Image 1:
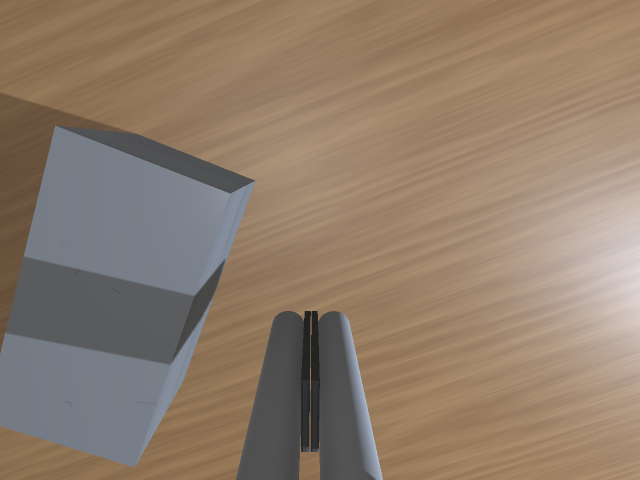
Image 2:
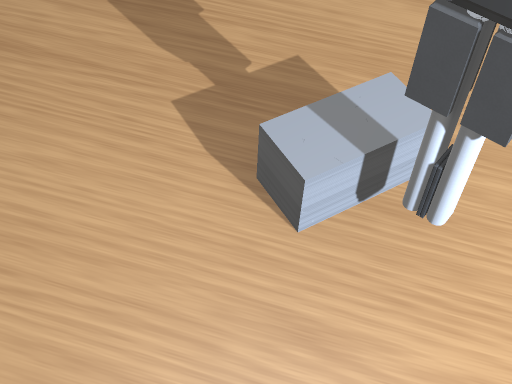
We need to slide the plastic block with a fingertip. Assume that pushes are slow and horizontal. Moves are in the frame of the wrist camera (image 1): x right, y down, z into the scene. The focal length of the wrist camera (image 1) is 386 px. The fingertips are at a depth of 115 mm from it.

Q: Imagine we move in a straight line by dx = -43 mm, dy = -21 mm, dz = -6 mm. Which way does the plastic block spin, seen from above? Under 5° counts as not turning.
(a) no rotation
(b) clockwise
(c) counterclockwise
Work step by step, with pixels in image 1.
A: The push goes from (310, 336) to (159, 267).
In image 1, it goes mostly left.
The center of mass is at (135, 286). Projected to the push's height, it's at (122, 297).
The push's line passes above the center of mass.
Pushing left, above the center of mass, turns it counterclockwise.
Answer: c

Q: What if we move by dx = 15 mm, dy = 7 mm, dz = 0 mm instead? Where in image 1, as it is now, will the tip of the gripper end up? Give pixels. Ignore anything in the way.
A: (360, 359)

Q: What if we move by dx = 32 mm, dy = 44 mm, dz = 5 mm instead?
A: (412, 472)

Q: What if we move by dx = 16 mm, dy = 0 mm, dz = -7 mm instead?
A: (367, 343)

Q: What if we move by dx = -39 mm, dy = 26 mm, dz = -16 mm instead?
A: (157, 453)

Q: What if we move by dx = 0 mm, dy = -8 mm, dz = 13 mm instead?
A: (312, 303)
